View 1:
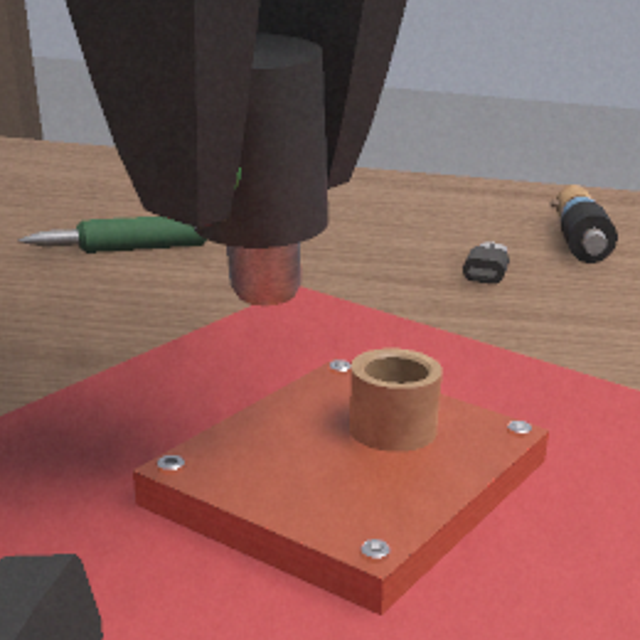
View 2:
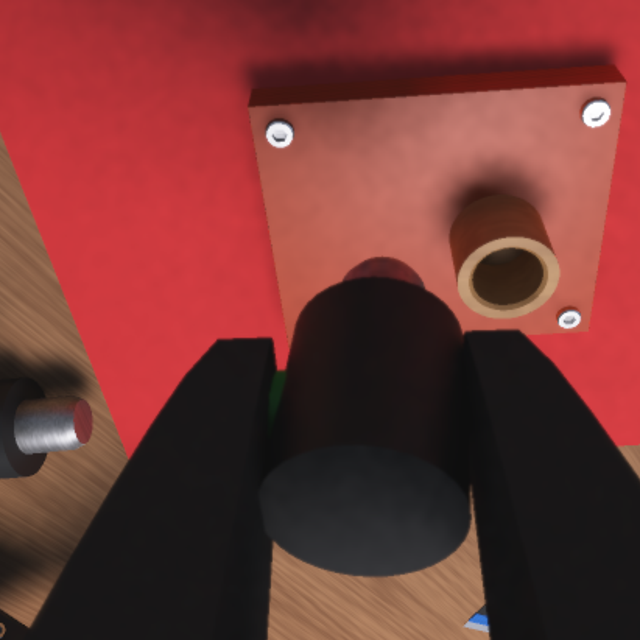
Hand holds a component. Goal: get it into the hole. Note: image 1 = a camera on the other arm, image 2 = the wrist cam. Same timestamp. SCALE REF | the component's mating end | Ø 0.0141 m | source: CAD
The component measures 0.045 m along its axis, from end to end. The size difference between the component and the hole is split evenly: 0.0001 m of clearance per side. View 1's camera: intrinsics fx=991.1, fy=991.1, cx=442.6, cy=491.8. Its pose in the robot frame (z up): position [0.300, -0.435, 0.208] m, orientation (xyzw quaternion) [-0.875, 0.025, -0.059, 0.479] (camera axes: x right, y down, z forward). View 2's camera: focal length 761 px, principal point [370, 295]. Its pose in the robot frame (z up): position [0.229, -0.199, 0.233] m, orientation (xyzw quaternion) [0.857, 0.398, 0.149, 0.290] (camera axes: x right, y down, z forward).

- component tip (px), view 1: [266, 292]
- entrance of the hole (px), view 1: [396, 367]
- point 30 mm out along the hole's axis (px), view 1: [404, 235]
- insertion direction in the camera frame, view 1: [-0.08, 0.84, 0.53]
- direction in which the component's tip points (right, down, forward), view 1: [-0.03, 0.80, 0.60]
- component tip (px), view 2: [383, 285]
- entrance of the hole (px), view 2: [508, 279]
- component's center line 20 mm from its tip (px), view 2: [376, 368]
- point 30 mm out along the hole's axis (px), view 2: [537, 386]
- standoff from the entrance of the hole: 20.5 mm
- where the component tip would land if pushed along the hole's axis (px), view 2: [379, 218]
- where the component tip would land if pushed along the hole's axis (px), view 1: [268, 385]
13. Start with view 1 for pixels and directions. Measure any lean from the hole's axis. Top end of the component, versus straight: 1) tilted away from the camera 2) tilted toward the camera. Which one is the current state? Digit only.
2
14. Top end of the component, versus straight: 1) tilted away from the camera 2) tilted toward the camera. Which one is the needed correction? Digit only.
1
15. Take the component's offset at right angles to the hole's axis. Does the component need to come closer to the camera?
No.
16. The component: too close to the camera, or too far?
Too close
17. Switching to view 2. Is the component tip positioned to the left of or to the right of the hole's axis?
left
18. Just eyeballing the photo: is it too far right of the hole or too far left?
It's too far left.
